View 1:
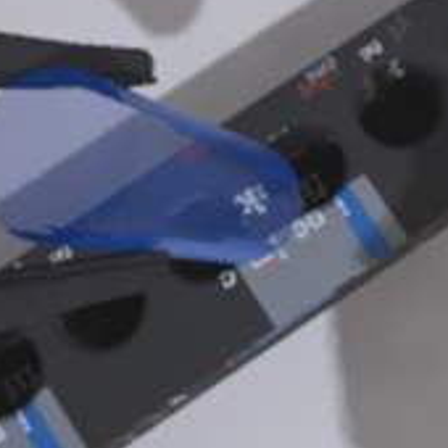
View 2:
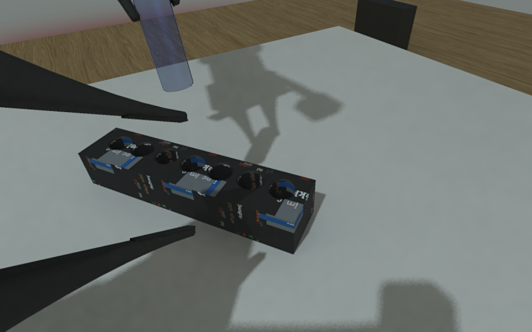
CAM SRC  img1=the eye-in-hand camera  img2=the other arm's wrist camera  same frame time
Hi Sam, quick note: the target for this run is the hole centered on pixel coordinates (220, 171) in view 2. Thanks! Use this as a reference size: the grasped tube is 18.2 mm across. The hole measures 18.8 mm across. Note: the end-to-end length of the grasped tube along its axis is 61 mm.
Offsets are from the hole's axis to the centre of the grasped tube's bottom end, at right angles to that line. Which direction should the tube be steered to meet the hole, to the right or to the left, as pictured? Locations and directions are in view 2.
It should be steered to the right.

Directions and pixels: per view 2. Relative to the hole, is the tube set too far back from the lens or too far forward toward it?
Too far forward toward the lens, 4.4 mm.

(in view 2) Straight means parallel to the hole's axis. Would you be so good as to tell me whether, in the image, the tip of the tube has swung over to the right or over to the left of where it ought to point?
It has swung 5° over to the right.

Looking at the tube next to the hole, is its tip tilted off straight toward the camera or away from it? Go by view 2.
Its tip is tilted off toward the camera.
